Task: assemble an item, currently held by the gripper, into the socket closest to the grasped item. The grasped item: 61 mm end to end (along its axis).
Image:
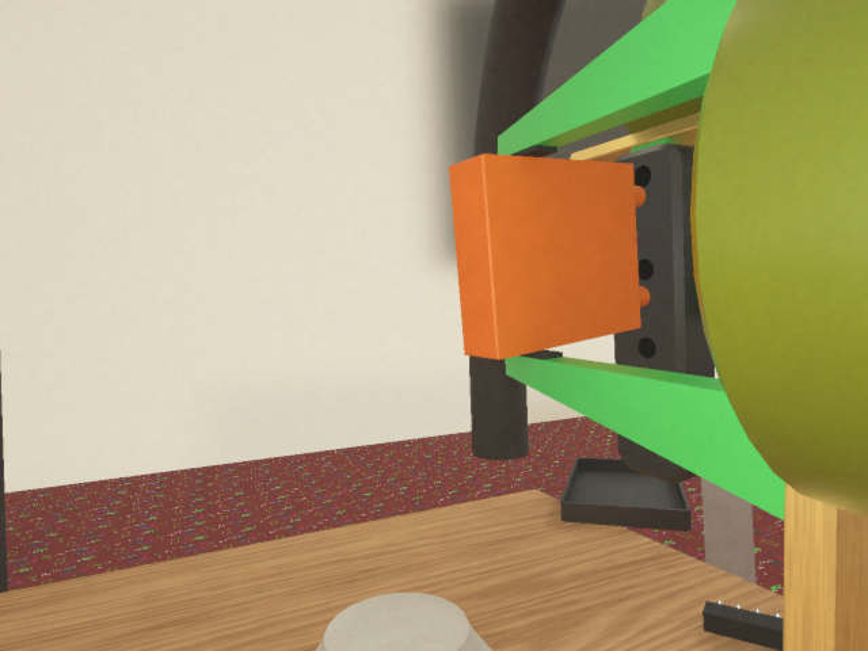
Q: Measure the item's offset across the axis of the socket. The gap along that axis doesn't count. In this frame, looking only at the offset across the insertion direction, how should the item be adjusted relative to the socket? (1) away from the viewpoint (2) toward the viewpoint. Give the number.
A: 1

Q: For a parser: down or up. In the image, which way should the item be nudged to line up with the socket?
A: up

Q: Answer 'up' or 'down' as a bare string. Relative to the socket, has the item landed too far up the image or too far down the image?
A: down

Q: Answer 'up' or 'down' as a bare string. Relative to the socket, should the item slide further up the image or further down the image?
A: up

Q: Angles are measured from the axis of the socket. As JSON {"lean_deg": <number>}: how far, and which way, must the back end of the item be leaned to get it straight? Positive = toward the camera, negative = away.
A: {"lean_deg": -5}

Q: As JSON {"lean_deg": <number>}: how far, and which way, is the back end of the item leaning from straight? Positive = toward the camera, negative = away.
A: {"lean_deg": 5}
